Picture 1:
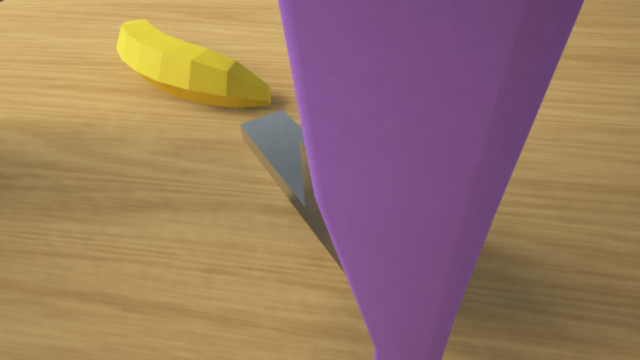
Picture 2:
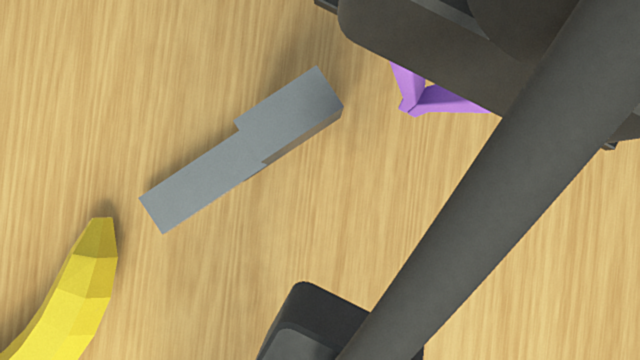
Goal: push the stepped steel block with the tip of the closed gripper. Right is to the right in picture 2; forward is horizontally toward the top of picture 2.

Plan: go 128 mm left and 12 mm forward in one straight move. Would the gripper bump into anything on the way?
Yes.
